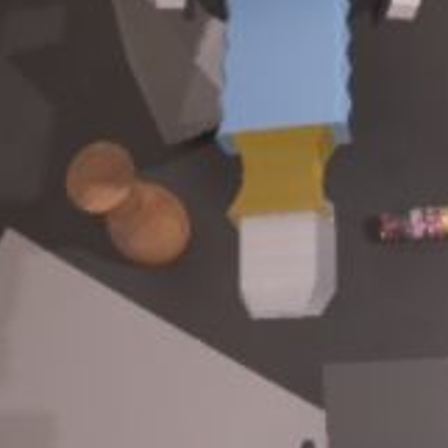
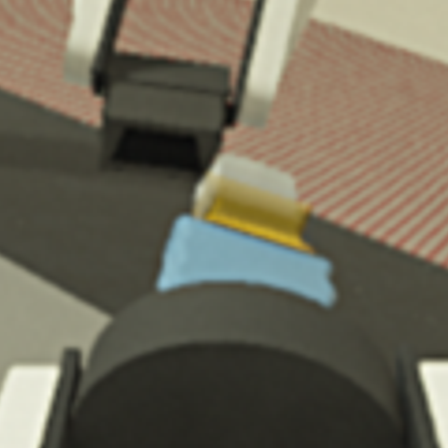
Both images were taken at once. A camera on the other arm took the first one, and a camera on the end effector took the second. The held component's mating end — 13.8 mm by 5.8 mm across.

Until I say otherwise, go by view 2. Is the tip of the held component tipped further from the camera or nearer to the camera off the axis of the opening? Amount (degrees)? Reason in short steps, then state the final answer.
If it were straight, the held component would be seen about 24° from end-on
It's seen about 24° from end-on
Its back end leans 24 - 24 = 0°
Final answer: 0°

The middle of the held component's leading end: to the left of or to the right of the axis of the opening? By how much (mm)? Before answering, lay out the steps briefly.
Tip at (252, 174), opening at (158, 149)
Gap along the axis ≈ 7.6 mm
Pushed straight in, it lands at (251, 154)
Its miss has a component of 92.9 px to the right
Scale that way ≈ 6.78 px/mm
Offset = 92.9 / 6.78 = 13.7 mm
Final answer: right, 13.7 mm

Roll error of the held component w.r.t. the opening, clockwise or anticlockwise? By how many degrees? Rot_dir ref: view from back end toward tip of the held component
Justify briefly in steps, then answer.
Across its tip, its midline runs from (220, 164) to (283, 185)
Matched to the opening, that would run from (219, 170) to (285, 179)
So it's rolled about 10° clockwise
Final answer: clockwise, 10°

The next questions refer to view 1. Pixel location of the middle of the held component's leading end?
(282, 313)

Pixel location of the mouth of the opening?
(385, 363)

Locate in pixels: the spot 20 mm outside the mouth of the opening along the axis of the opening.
(375, 226)

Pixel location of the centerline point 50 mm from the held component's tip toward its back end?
(286, 11)

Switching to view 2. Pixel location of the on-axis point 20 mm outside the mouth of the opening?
(149, 208)

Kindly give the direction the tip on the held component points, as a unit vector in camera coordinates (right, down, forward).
[0.04, -0.38, 0.92]

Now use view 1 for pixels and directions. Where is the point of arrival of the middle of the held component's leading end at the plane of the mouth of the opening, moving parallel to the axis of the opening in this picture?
(285, 367)

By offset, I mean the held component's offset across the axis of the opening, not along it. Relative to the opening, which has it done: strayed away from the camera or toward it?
toward
